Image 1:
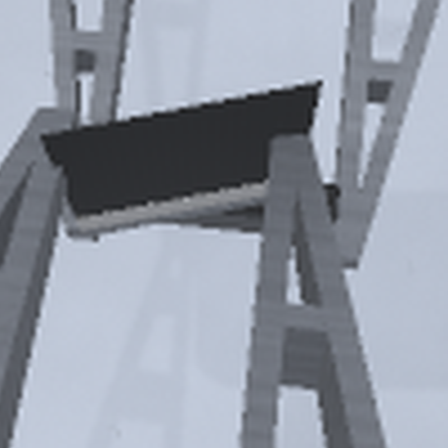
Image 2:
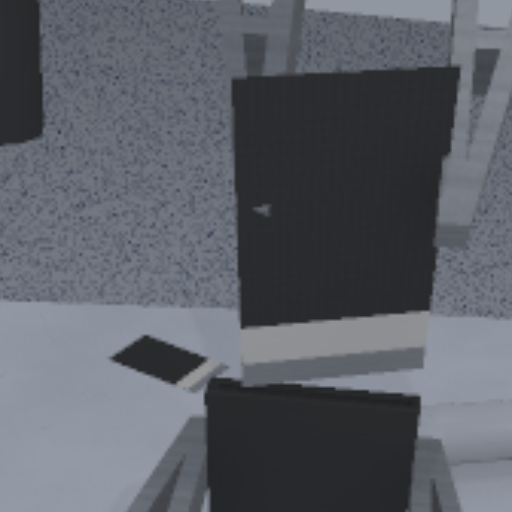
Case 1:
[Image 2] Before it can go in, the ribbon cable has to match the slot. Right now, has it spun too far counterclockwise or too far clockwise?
counterclockwise
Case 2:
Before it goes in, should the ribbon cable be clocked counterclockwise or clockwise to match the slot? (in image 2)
clockwise
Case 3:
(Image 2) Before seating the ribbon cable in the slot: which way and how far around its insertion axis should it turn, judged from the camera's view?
clockwise 18°
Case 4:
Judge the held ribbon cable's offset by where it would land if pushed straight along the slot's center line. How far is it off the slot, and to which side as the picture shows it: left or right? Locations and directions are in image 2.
2.9 mm to the right
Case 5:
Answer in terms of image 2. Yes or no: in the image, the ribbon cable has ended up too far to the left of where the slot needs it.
No
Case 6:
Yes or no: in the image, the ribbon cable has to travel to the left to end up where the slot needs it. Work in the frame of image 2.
Yes
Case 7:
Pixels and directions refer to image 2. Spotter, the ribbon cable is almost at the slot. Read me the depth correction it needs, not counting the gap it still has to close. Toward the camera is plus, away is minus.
+3.5 mm
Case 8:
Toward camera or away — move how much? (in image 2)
3.5 mm toward the camera.
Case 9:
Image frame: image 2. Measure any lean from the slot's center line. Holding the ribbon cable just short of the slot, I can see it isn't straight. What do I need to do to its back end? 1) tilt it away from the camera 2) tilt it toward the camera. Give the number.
1
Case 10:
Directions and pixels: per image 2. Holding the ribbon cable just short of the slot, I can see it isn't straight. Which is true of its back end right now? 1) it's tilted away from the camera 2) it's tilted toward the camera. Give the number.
2
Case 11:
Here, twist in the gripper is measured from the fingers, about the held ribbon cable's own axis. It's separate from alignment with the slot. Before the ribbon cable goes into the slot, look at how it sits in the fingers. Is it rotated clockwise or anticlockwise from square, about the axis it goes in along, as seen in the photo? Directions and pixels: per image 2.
It's rotated anticlockwise from square.
